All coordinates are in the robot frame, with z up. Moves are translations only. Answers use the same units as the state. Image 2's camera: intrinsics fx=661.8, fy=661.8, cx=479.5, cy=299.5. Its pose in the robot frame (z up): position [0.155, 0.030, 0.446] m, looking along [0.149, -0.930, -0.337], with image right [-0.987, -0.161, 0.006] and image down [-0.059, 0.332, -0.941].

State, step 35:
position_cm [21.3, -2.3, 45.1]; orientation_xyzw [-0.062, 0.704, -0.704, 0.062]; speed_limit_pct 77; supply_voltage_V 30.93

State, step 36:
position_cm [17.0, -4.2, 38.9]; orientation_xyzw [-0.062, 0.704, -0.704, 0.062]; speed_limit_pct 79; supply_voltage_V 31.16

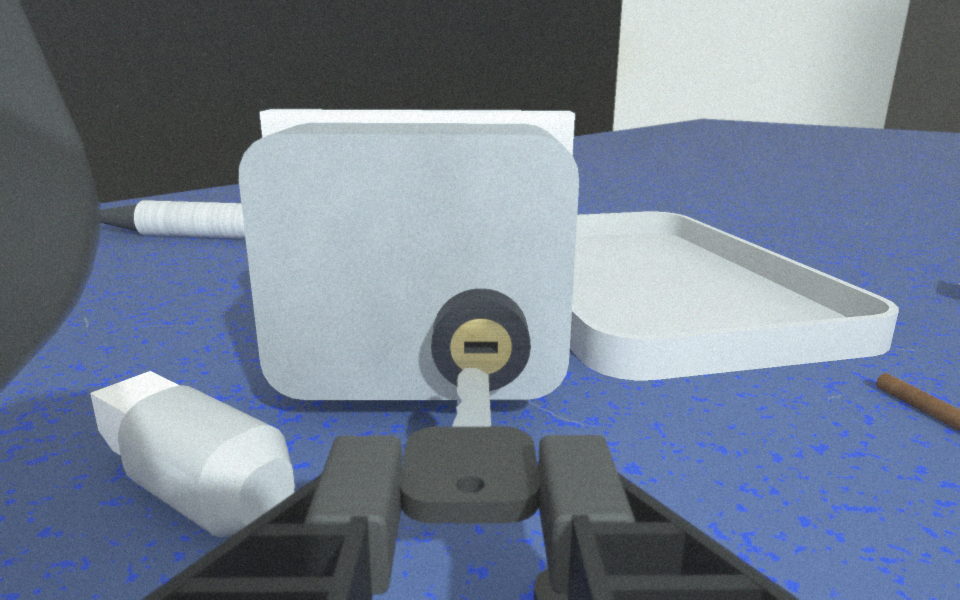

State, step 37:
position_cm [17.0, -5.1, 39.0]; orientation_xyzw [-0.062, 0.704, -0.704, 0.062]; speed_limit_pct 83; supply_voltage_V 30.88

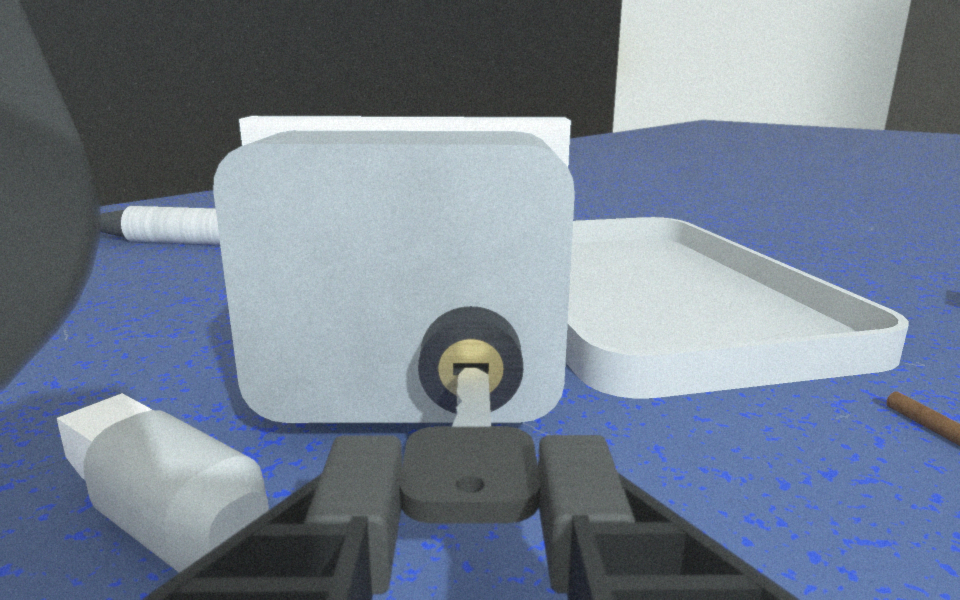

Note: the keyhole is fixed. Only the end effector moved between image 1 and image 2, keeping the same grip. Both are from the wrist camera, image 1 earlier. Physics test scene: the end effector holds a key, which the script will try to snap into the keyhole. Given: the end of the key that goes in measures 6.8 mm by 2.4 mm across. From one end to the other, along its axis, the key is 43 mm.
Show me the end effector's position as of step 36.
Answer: [17.0, -4.2, 38.9]

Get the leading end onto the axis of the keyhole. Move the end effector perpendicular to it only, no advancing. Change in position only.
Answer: [0.0, 0.0, 0.0]
